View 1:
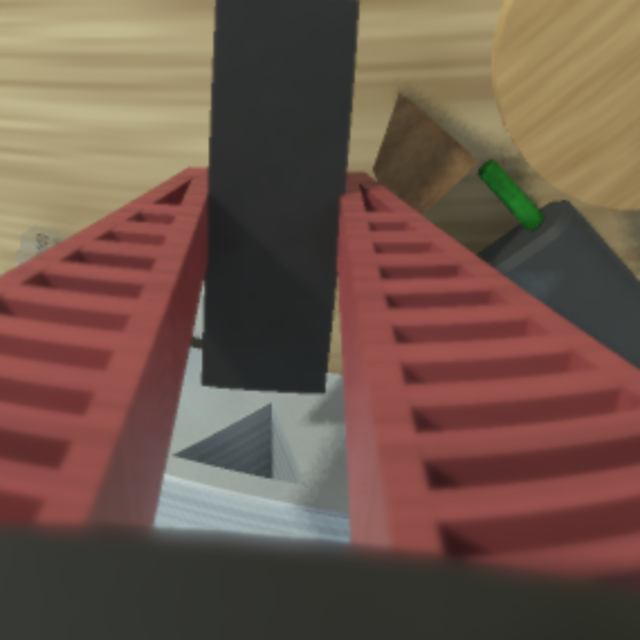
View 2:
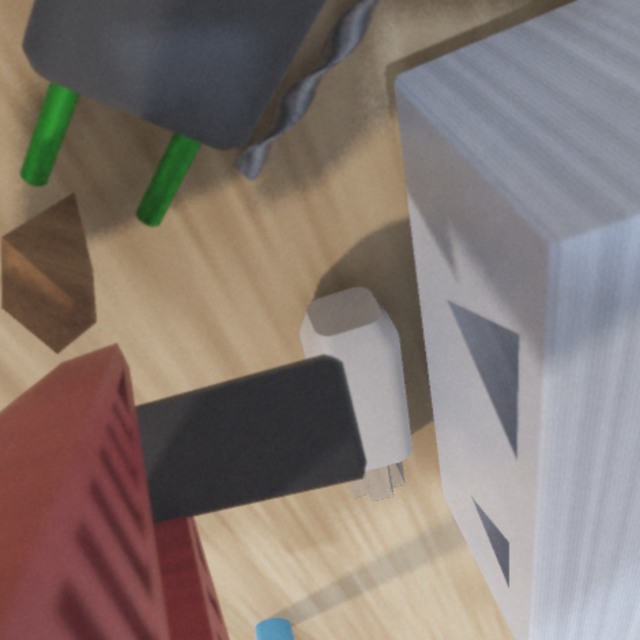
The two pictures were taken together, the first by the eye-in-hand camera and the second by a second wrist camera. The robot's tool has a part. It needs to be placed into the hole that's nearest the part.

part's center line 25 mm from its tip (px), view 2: [177, 437]
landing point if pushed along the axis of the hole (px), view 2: [489, 350]
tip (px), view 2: [347, 394]
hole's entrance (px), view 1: [249, 447]
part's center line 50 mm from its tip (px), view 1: [281, 115]
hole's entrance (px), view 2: [491, 364]
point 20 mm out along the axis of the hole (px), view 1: [250, 369]
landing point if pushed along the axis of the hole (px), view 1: [262, 447]
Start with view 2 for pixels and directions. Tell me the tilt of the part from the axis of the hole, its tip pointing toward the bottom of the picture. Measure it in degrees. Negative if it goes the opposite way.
3
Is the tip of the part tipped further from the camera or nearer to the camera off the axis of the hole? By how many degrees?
nearer, 1°
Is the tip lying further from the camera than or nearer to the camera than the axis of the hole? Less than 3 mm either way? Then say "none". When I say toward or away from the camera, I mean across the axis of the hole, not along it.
none
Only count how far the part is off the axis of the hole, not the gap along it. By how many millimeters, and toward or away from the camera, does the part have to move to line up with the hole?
1.3 mm away from the camera.
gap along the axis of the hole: 18.8 mm
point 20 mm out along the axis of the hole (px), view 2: [342, 410]
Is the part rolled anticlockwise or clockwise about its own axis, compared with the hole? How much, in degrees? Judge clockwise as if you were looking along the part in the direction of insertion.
anticlockwise, 14°
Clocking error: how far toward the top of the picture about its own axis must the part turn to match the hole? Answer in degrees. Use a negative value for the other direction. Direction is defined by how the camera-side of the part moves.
-14
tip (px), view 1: [264, 375]
